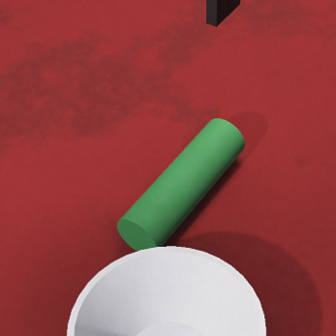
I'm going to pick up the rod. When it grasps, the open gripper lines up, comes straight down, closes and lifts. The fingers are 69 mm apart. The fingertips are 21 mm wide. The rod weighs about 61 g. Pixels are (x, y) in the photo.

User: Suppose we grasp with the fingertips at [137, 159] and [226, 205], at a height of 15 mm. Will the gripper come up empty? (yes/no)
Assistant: no
